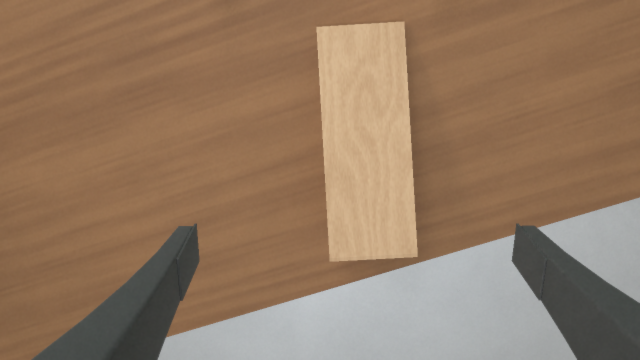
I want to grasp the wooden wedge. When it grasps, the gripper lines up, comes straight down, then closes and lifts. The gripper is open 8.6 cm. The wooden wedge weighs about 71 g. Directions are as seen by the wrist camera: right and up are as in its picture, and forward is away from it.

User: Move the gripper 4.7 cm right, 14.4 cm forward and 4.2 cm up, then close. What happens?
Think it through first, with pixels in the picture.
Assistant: Open fingertips: (347, 133) and (510, 133)
Their height above the table: 1.3 cm
Way in: a finger hits the wooden wedge at (347, 148).
Answer: A finger hits the wooden wedge on the way in.
